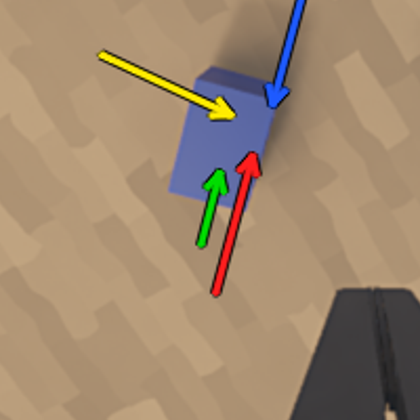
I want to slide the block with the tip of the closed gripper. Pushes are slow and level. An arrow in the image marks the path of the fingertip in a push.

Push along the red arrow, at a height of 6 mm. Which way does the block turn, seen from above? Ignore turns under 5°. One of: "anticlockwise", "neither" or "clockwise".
anticlockwise
